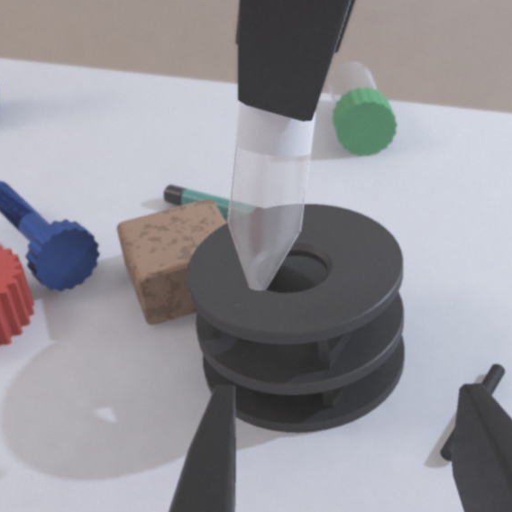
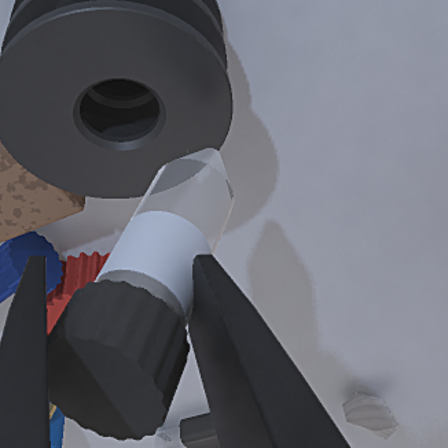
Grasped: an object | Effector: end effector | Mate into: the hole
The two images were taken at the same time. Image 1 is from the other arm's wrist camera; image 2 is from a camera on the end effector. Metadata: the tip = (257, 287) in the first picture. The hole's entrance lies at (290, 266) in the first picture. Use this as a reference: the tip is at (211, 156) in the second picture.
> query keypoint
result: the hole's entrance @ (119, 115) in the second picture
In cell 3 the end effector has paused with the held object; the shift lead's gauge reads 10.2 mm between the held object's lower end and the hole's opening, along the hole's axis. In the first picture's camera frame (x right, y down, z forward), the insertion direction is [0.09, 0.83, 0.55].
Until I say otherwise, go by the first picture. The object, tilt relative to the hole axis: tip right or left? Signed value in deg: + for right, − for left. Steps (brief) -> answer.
Tip at (257, 287)
30 mm back along its center line: (270, 171)
If it were straight, that would be at (244, 184)
The difference has a component of 27.3 px right
At about 4.24 px/mm, that's 27.3 / 4.24 = 6.4 mm
Its rear end leans asin(6.4 / 30) = 12° that way, so its tip points left
So: -12
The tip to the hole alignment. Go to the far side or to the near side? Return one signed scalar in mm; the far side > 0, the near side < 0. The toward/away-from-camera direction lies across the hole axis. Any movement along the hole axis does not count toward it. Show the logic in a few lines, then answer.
The first picture: tip at (257, 287), hole at (290, 266)
The second picture: tip at (211, 156), hole at (119, 115)
Let g be the gap along the axis, d the offset away from the first picture's camera, and s the offset to the right in the first picture
s ≈ -9.2 mm
In the first picture it looks -4.1 mm out along the axis: 0.8 g + 0.6 d + 0.01 s = -4.1
In the second picture it looks 22.4 mm across the axis (right is positive): -0.95 d - 0.31 s = 22.4
Solving: g = 10.4 mm, d = -20.6 mm
So: 20.6
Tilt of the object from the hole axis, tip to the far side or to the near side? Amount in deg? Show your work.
If it were straight, the object would be seen about 52° from end-on
It's seen about 68° from end-on
Its rear end leans 68 - 52 = 16° to the far side, so its tip points to the near side
So: 16° to the near side
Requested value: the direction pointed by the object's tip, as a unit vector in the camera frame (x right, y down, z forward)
[-0.11, 0.95, 0.30]
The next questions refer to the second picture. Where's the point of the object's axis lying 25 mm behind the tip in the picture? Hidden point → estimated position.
(181, 216)
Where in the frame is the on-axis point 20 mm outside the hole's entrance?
(116, 170)
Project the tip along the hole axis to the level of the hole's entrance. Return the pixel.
(208, 128)
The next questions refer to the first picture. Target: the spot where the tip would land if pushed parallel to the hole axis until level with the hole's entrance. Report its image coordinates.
(261, 318)
